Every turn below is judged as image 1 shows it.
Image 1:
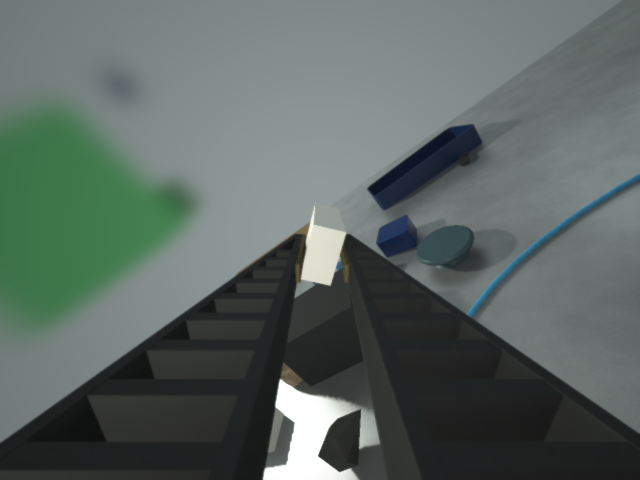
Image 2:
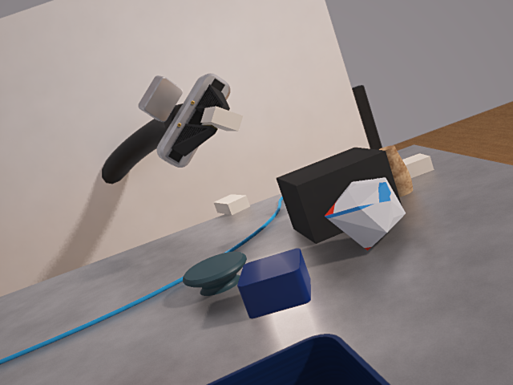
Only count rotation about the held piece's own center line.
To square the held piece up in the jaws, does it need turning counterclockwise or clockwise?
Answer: Counterclockwise
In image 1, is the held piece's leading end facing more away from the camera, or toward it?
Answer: Away
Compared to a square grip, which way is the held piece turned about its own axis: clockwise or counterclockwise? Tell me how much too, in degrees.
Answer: Clockwise, 14.0°
